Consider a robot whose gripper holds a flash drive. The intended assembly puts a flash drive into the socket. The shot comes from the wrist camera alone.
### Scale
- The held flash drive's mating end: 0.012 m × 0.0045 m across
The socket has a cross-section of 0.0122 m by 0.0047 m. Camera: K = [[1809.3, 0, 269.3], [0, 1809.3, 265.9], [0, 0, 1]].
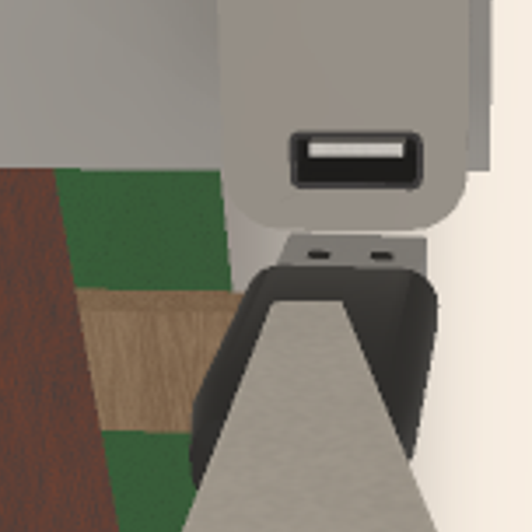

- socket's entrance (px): (355, 160)
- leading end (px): (358, 258)
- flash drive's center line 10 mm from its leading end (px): (345, 299)
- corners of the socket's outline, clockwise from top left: (296, 138), (415, 138), (415, 183), (297, 182)
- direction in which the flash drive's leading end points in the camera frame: [0.15, -0.33, 0.93]
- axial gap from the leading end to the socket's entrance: 30 mm
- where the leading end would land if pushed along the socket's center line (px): (376, 159)
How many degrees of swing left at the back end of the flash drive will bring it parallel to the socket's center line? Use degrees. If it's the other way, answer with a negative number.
-3
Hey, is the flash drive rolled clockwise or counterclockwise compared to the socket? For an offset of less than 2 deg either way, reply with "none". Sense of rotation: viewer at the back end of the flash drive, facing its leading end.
none
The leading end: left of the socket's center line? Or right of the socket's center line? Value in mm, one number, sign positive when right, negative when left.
2
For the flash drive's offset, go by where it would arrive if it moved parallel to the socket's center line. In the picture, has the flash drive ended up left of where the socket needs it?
No
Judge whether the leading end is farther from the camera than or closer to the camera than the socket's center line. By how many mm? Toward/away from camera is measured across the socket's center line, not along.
closer, 1 mm
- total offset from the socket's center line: 2 mm
